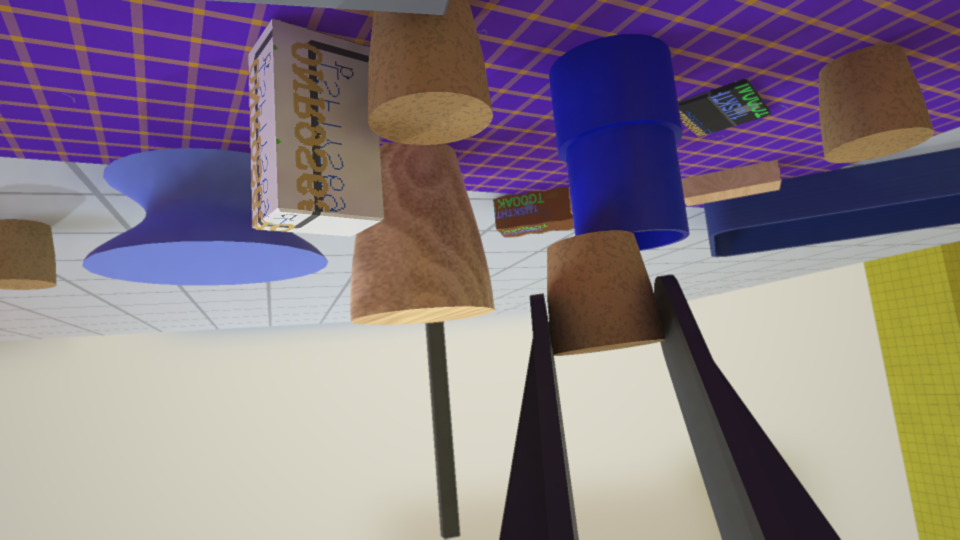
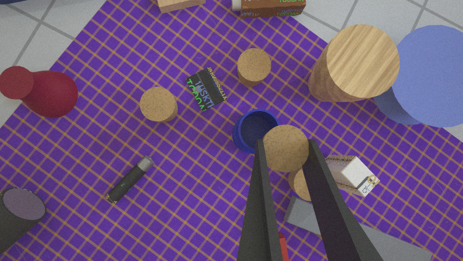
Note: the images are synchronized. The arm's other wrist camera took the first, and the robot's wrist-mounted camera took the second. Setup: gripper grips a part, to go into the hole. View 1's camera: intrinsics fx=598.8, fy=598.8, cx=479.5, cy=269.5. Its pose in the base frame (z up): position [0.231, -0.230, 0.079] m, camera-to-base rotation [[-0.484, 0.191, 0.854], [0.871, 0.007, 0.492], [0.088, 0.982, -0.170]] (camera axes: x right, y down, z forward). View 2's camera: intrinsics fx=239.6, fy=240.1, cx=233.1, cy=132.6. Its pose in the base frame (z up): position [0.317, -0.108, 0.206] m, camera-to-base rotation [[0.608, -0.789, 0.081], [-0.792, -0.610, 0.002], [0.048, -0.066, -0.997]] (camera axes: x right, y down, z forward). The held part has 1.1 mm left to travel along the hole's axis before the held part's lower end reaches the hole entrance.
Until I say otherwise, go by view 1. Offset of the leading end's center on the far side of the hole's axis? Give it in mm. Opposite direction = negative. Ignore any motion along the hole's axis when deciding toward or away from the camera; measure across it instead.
-12.3
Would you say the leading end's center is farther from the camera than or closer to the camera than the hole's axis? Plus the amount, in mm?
Closer, 12.3 mm
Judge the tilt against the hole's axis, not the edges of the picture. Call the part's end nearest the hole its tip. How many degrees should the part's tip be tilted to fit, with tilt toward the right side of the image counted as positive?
2.6°
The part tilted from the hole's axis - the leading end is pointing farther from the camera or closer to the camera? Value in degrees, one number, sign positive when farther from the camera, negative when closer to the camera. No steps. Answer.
1.4
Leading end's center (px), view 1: (590,243)
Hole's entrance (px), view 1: (632,242)
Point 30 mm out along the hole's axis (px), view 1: (647,360)
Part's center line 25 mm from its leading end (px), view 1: (607,346)
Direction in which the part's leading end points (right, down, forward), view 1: [-0.13, -0.97, 0.20]
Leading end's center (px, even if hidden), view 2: (277,147)
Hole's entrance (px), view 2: (259,130)
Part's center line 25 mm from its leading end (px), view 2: (285,148)
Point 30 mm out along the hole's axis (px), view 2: (268,125)
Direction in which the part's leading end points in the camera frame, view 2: [-0.01, 0.04, 1.00]
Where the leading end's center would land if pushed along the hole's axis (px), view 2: (276,147)
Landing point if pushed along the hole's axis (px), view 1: (589,238)
